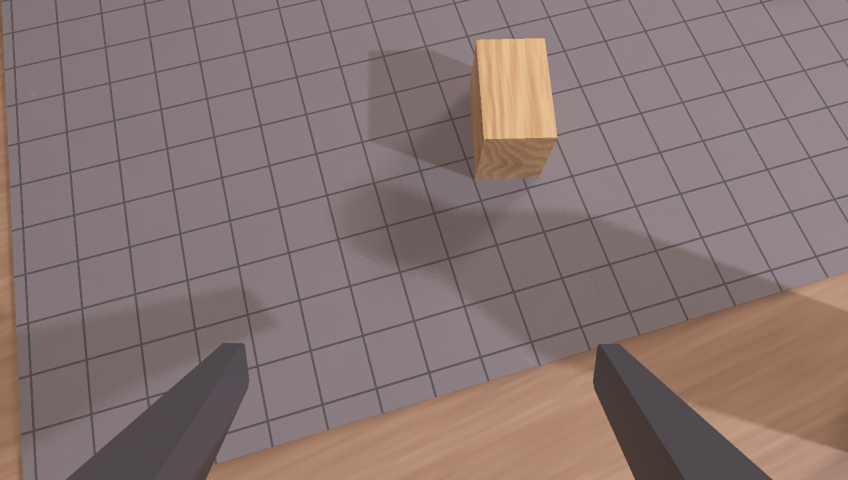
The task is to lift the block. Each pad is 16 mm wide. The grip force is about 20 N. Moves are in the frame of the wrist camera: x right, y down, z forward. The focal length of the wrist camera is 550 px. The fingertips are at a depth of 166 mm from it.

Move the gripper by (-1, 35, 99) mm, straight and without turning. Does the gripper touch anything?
Yes.

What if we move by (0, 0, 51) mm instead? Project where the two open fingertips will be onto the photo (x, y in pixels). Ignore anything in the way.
(288, 333) and (555, 334)

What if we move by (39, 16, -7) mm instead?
(375, 421) and (738, 422)

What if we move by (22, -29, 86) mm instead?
(356, 257) and (585, 258)
